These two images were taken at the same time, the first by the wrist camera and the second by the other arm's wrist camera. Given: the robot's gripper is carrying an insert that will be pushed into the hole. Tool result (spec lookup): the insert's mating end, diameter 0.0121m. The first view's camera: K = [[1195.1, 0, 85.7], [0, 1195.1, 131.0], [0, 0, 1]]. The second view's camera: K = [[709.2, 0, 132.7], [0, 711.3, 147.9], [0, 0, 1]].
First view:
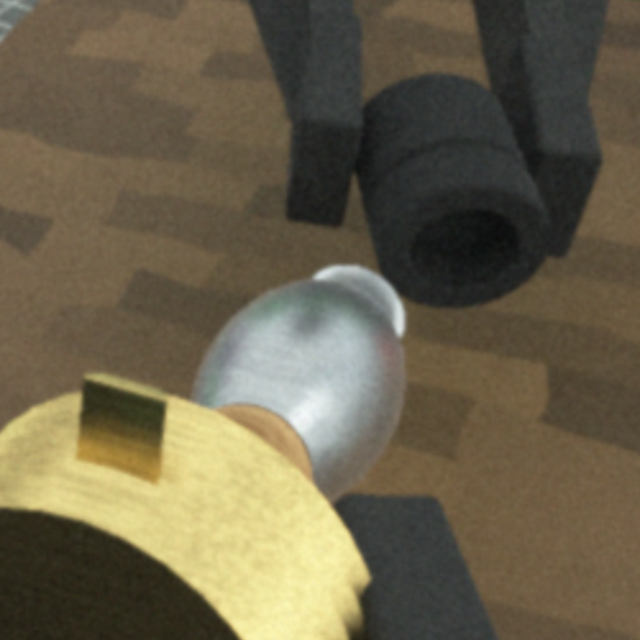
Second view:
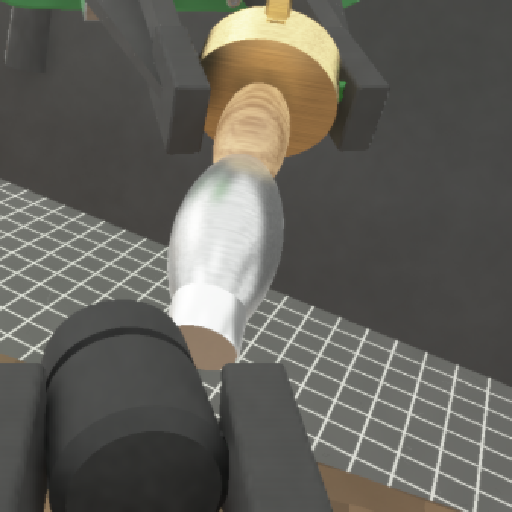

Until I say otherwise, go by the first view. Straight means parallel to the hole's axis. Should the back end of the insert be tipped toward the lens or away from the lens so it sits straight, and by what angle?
Away from the lens, 32°
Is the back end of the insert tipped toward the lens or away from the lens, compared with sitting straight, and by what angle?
Toward the lens, 32°
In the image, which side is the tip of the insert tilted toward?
Right
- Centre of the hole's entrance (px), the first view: (464, 251)
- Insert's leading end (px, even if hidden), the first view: (351, 314)
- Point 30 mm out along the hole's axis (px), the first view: (534, 462)
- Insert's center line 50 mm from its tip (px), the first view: (211, 520)
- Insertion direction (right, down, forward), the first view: [0.02, -0.62, 0.79]
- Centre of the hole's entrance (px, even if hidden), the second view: (114, 363)
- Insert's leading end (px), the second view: (199, 348)
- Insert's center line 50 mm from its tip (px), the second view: (251, 139)
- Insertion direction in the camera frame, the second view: [0.16, 0.31, -0.94]
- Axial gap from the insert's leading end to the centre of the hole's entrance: 7 mm
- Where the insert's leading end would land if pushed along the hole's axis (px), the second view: (211, 377)
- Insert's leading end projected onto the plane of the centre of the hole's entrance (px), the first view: (342, 270)
